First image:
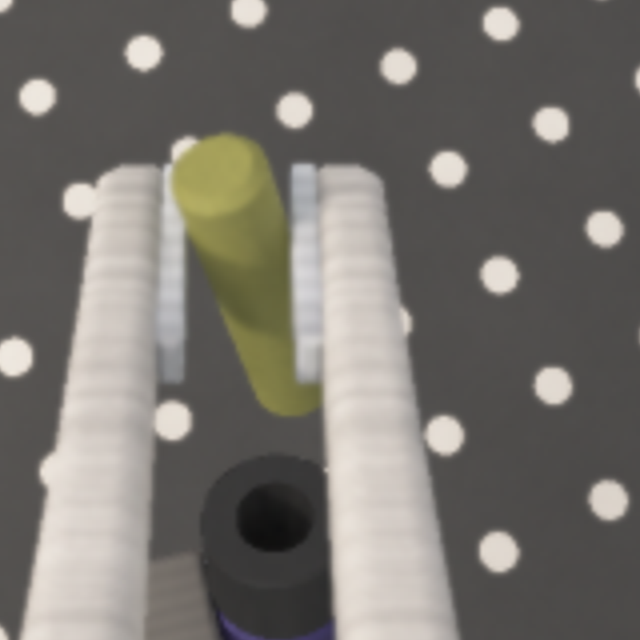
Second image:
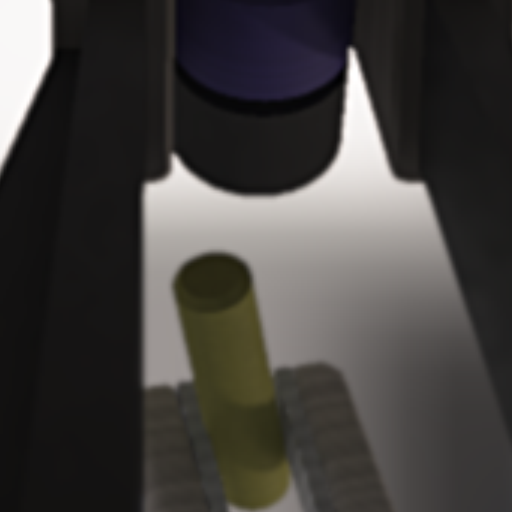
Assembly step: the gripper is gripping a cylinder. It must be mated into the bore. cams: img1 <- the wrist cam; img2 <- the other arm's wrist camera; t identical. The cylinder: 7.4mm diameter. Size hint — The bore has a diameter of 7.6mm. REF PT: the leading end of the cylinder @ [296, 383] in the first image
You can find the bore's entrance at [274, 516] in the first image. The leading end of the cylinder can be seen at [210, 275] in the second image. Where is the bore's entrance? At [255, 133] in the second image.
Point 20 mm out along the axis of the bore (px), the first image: [260, 390]
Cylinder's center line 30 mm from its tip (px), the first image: [219, 178]
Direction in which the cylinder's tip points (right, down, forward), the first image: [0.22, 0.65, 0.73]
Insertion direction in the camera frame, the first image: [0.08, 0.74, 0.67]
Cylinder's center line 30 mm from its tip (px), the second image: [253, 476]
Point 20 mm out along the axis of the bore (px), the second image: [247, 281]
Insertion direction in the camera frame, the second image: [0.00, -0.72, -0.70]
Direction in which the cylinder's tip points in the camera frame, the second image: [-0.16, -0.76, -0.63]
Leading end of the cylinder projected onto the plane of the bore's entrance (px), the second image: [215, 131]
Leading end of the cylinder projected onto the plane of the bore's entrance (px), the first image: [307, 506]
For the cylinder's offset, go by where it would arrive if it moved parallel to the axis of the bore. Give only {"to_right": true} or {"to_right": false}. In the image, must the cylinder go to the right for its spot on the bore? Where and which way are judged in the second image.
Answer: {"to_right": true}
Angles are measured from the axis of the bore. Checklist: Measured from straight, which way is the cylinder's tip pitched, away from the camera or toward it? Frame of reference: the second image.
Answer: The tip is pitched 4° away from the camera.
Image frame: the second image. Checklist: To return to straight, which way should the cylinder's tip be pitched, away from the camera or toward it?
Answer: The tip should be pitched 4° toward the camera.
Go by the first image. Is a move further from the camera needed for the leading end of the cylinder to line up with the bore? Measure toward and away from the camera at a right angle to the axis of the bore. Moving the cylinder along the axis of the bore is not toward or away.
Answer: No
